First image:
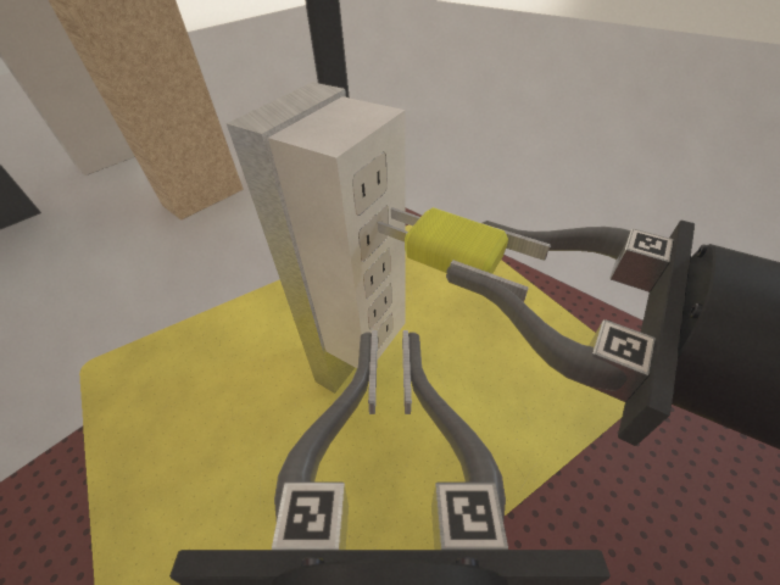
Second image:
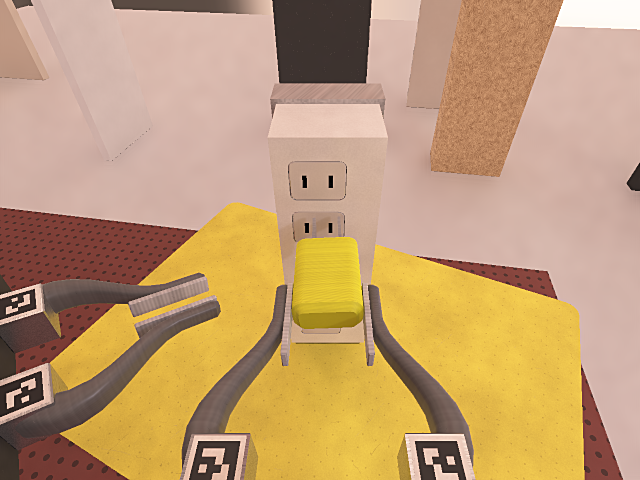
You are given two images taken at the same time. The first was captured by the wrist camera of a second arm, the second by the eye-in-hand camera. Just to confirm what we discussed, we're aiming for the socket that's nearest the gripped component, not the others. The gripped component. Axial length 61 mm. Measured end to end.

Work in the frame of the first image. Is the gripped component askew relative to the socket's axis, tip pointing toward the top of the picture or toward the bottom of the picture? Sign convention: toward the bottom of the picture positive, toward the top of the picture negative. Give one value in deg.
-1
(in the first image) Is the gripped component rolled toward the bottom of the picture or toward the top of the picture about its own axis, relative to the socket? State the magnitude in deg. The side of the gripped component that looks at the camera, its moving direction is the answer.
3° down
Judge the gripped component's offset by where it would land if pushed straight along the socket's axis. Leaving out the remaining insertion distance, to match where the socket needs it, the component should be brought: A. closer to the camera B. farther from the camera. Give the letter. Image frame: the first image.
B
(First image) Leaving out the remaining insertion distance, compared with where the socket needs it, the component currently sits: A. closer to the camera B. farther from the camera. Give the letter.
A
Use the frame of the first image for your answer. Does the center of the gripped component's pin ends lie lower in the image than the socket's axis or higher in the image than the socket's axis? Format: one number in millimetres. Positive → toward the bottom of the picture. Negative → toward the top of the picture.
-8.7
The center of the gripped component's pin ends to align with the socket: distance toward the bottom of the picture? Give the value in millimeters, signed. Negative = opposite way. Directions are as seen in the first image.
8.7
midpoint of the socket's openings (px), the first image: [374, 233]
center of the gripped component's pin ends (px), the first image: [384, 219]
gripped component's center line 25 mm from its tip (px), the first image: [427, 234]
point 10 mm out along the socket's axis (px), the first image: [390, 239]
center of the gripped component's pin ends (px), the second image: [326, 221]
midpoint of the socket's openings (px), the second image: [318, 228]
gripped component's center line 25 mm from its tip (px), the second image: [327, 255]
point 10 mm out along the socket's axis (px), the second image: [318, 240]
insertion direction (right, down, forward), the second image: [0.00, -0.68, 0.74]
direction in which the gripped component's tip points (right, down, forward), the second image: [-0.01, -0.69, 0.72]
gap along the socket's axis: 3.8 mm
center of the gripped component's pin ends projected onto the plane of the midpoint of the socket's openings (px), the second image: [326, 216]
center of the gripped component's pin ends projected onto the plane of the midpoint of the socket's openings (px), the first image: [378, 217]
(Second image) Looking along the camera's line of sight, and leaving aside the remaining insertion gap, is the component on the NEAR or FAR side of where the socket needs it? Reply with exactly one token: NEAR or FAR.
NEAR
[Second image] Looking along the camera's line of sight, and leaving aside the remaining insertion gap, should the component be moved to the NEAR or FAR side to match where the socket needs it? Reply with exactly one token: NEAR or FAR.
FAR
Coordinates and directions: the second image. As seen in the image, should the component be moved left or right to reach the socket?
Left
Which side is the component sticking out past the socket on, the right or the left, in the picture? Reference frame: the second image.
right
